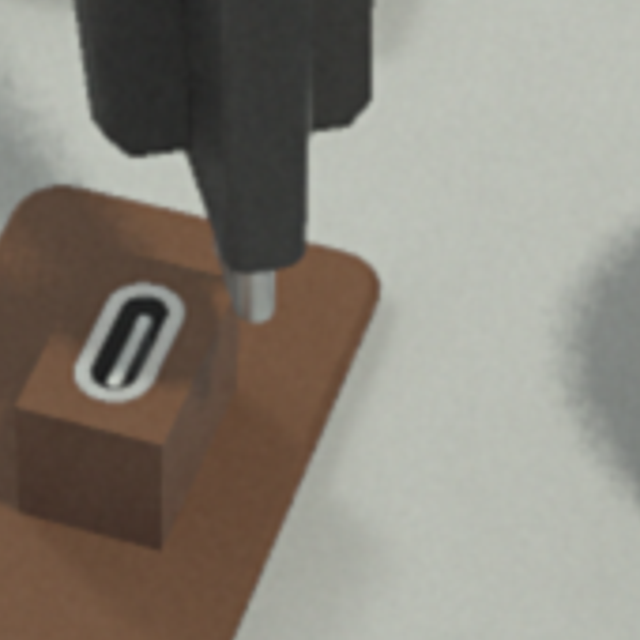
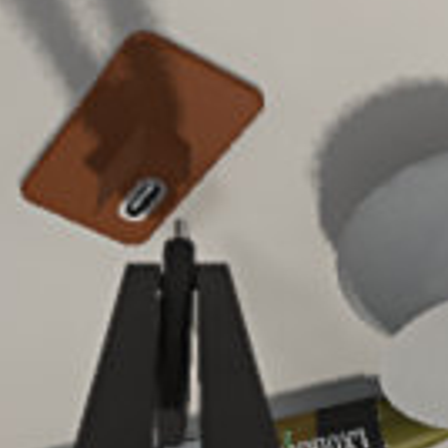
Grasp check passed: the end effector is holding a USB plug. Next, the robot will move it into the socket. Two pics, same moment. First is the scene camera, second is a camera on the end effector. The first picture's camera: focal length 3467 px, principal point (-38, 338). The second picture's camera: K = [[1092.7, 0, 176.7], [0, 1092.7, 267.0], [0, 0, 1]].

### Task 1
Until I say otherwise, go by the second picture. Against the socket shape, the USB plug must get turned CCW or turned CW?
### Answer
CW

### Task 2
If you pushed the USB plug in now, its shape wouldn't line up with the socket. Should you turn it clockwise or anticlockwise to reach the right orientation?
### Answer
Turn it clockwise.

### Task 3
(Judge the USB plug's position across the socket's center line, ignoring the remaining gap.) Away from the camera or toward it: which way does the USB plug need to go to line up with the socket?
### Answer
toward

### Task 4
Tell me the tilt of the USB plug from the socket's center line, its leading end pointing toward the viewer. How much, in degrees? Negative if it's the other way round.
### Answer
1

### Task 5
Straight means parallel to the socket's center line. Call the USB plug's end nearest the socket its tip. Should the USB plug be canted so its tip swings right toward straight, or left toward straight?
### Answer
Left

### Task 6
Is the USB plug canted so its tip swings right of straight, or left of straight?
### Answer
Right

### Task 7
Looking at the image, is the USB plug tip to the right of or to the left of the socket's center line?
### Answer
right
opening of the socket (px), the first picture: (129, 342)
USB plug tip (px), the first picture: (243, 279)
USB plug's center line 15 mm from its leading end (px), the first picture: (243, 107)
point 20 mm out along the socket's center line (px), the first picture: (130, 113)
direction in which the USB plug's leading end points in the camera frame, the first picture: [0.06, 0.68, 0.73]
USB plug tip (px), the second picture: (181, 234)
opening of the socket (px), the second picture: (142, 200)
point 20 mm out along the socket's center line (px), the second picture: (137, 284)
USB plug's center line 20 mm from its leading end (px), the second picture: (176, 323)
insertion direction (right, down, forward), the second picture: [0.02, -0.73, 0.68]
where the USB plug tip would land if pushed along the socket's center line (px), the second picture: (181, 209)
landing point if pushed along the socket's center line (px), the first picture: (240, 347)
